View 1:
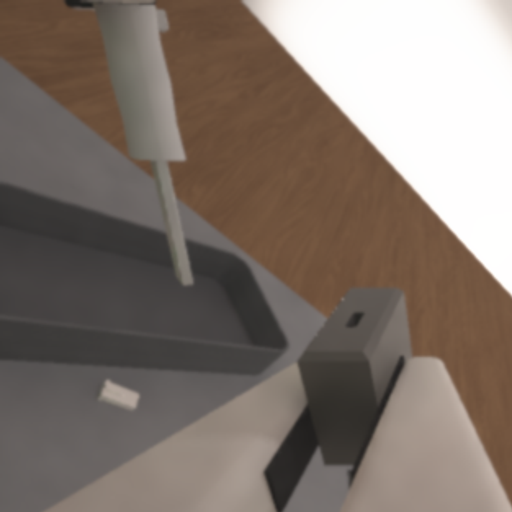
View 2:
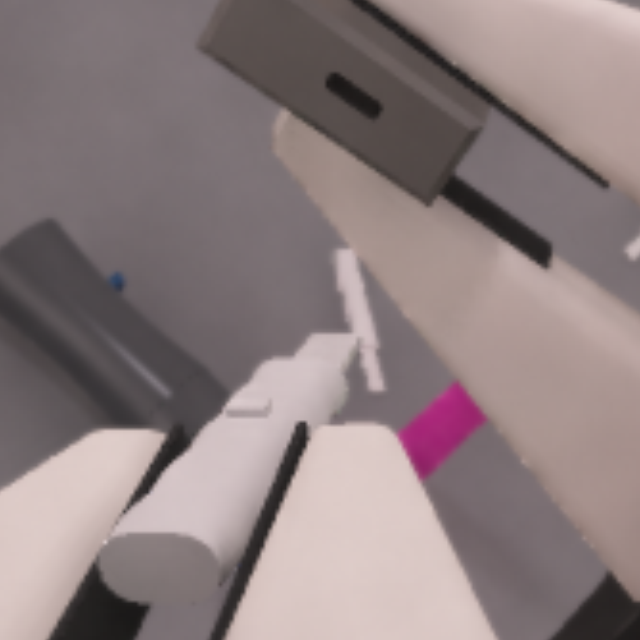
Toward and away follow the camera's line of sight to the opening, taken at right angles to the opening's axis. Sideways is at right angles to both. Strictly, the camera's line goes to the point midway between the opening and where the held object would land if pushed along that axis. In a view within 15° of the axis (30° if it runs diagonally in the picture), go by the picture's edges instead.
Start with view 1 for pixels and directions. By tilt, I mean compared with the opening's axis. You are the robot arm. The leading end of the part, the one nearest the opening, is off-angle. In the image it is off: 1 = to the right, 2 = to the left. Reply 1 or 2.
2

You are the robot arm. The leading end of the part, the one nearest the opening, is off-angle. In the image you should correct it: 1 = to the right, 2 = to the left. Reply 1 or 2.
1

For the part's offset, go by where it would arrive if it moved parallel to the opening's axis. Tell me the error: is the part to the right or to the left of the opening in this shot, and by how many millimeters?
To the left, 20 millimeters

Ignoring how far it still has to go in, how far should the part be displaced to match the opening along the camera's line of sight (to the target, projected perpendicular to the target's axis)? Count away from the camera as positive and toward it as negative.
+2 mm

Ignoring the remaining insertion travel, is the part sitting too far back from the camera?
No.

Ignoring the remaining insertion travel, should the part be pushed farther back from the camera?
Yes.

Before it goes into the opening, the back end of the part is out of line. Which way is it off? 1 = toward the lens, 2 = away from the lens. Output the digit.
2

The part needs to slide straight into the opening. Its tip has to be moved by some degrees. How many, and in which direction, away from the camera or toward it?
4 degrees, away from the camera.
